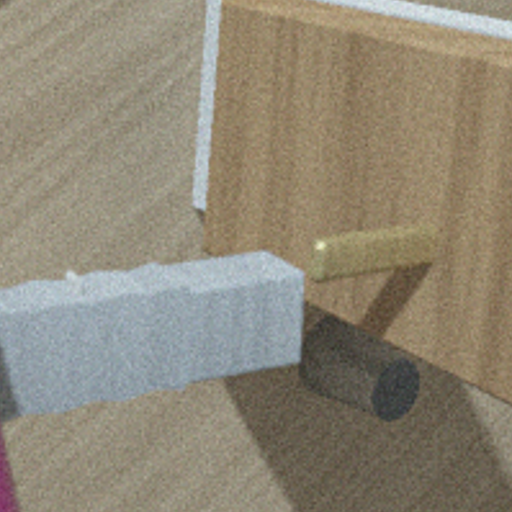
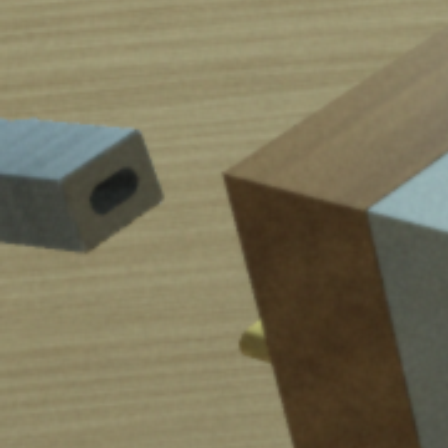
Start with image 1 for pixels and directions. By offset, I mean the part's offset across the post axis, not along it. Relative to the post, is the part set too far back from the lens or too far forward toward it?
Too far forward toward the lens, 10.1 mm.

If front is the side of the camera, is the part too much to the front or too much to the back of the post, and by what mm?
Too much to the front, 10.1 mm.

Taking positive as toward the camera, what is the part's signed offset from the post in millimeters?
+10.1 mm

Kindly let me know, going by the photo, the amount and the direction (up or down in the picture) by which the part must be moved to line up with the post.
Up, 4.4 mm

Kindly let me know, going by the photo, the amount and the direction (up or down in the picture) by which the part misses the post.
Down, 4.4 mm

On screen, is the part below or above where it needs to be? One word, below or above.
below

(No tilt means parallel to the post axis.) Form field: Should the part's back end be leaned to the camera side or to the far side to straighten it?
The back end should be leaned 7° to the camera side.

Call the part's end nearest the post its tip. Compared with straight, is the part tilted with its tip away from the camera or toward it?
It's tilted with its tip toward the camera.

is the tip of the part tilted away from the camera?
no
